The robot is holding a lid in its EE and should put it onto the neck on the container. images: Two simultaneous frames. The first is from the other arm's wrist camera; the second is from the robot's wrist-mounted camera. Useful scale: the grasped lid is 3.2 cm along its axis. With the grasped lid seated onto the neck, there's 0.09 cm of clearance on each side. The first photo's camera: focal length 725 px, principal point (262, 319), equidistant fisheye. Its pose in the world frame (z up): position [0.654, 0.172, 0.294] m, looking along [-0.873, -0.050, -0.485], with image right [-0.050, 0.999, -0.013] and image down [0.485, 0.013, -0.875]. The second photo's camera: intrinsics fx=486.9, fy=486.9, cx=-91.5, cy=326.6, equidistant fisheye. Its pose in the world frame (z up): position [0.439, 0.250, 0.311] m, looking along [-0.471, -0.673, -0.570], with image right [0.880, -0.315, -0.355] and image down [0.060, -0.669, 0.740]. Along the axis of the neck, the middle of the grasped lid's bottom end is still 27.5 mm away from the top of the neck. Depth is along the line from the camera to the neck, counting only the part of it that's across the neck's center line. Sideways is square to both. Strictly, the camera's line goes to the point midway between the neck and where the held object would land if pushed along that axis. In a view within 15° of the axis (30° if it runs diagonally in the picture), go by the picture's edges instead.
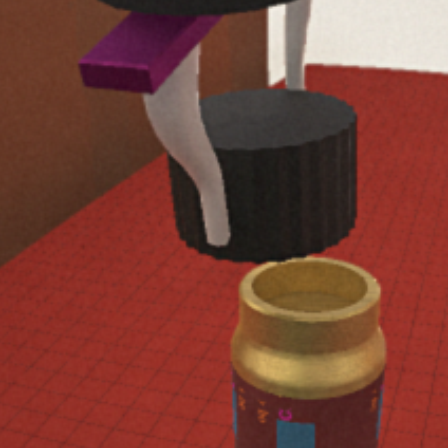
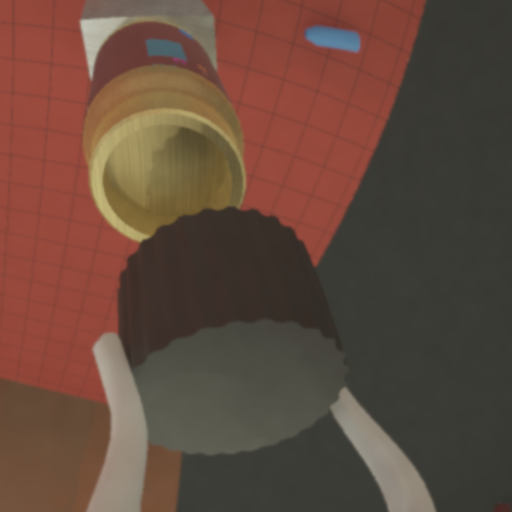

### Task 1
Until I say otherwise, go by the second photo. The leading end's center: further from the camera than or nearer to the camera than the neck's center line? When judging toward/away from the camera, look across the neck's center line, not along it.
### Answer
further
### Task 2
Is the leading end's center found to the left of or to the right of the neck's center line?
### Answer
right
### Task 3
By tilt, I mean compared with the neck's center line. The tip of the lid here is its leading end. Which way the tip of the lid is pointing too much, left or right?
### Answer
It points too much to the left.
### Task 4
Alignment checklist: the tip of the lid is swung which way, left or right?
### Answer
left
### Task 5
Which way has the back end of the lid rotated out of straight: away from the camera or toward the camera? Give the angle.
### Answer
Away from the camera, 3°
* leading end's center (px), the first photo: (266, 218)
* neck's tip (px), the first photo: (309, 284)
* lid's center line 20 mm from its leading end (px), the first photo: (262, 155)
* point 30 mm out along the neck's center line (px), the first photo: (311, 196)
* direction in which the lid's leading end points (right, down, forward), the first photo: [0.06, 0.82, 0.56]
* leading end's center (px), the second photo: (216, 291)
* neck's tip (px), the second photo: (167, 185)
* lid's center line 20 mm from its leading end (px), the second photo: (228, 356)
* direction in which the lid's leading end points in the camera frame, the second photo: [0.26, -0.77, 0.59]
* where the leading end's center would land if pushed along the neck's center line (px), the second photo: (208, 225)
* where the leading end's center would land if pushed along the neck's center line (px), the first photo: (267, 302)
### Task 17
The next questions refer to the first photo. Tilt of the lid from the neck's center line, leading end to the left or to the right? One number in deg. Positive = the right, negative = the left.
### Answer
2
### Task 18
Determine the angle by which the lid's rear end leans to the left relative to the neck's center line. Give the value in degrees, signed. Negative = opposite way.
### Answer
2
